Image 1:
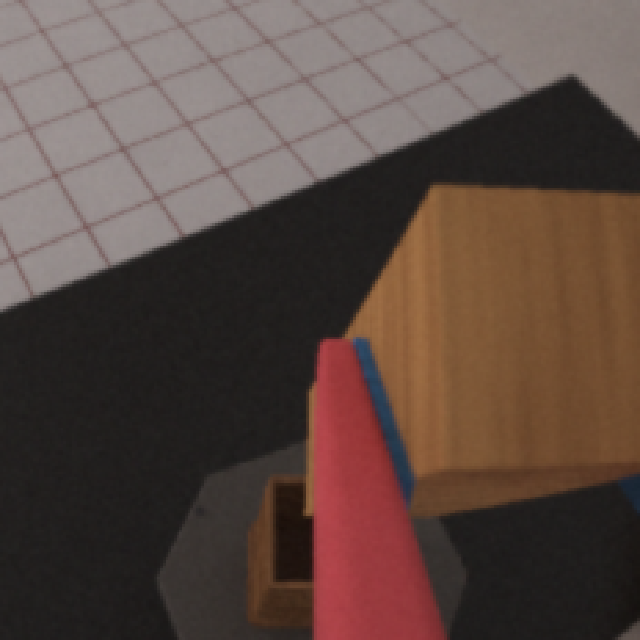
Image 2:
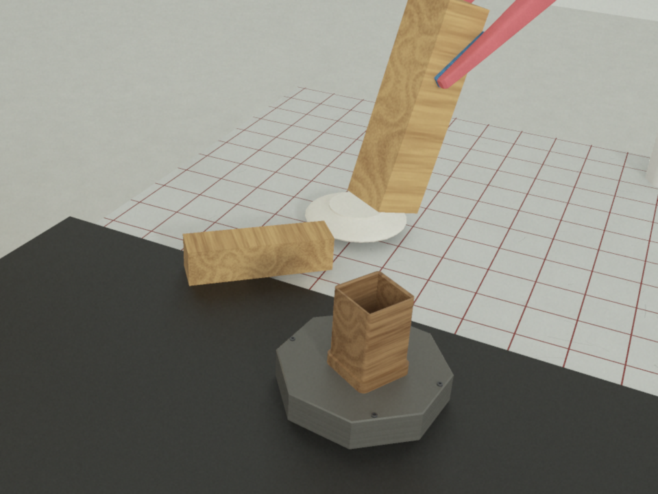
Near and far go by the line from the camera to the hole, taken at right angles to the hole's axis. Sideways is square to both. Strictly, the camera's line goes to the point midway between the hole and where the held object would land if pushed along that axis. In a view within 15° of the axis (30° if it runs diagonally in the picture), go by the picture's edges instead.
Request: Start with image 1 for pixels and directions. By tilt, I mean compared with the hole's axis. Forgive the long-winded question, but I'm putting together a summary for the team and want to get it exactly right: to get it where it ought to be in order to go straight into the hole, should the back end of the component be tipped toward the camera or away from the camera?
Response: Away

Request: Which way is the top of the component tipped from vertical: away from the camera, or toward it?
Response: toward

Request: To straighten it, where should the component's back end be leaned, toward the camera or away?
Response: It should be leaned away from the camera.
